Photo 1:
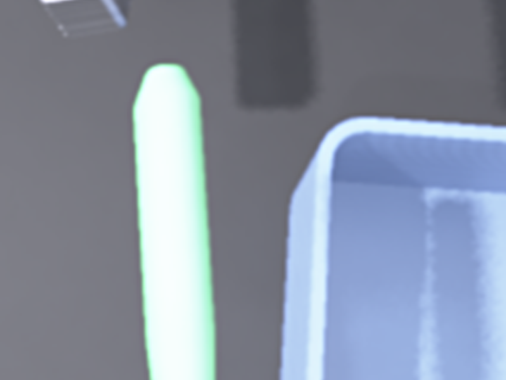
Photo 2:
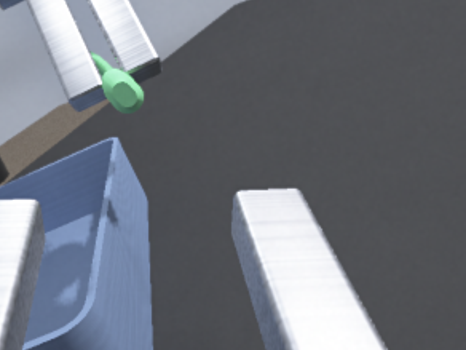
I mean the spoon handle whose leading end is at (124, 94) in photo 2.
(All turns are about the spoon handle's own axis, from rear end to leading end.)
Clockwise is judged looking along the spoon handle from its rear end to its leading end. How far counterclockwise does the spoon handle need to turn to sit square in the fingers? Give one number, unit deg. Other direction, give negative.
17
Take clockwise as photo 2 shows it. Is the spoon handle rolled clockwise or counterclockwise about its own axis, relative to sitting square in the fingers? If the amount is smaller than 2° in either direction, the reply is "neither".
counterclockwise
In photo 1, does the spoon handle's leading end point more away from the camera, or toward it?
away
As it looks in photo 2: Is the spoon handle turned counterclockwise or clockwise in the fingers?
counterclockwise
